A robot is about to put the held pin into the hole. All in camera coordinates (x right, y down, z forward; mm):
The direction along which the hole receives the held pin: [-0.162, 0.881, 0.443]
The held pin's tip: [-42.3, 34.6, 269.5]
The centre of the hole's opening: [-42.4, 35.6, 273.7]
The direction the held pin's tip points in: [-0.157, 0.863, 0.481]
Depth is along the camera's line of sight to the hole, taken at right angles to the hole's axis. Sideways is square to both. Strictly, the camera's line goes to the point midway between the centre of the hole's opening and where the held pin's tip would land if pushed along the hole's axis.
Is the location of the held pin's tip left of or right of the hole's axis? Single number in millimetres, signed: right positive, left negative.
-0.6

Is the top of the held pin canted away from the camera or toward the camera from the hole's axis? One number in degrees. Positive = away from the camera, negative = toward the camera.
-2

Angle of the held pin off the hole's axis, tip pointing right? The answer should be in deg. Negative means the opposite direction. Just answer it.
0

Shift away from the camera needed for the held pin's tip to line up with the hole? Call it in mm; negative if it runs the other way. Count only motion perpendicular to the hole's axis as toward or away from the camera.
+3.2
